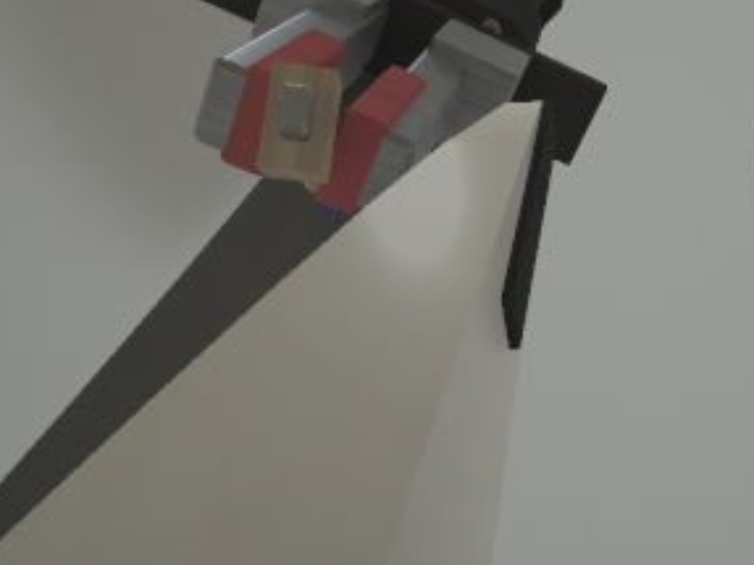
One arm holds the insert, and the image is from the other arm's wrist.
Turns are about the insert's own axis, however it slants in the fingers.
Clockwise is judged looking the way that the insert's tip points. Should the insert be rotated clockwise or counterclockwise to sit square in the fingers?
counterclockwise
